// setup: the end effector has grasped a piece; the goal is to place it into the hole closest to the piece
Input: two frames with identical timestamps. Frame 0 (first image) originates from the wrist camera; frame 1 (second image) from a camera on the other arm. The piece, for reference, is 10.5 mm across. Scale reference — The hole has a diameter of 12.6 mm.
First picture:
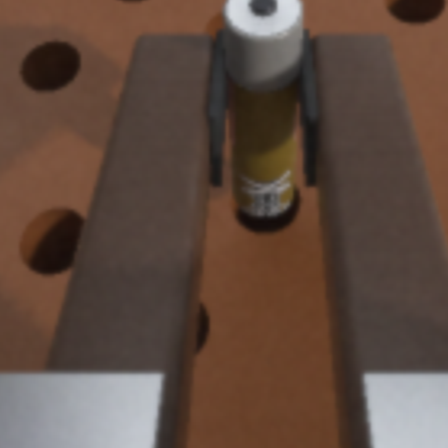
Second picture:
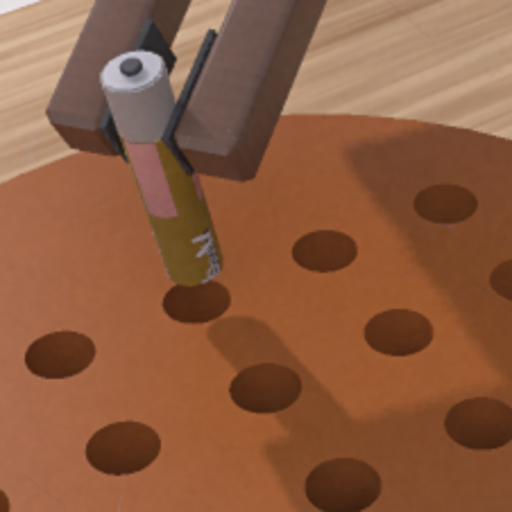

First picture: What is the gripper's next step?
Swing the piece's tail end 5.1° to the left and 6.3° nearer to the camera, pivoting on its tip. Move the piece 1 mm further from the camera. Then slide it straight in.
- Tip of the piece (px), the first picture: [263, 190]
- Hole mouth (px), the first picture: [265, 200]
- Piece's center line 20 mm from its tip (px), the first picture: [263, 119]
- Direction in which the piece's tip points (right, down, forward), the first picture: [0.00, 0.66, 0.75]
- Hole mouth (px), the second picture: [196, 301]
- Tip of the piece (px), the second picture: [195, 266]
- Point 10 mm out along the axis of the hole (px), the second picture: [190, 258]
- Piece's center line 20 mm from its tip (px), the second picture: [168, 183]
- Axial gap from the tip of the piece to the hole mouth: 7 mm
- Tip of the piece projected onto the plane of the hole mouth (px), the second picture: [199, 296]
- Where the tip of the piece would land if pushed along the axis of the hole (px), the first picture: [266, 207]

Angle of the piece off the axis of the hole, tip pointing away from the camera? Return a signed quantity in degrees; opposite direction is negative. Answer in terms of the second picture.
3.5

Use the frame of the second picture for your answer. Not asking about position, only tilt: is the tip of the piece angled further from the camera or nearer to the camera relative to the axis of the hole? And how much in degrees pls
3.5° further
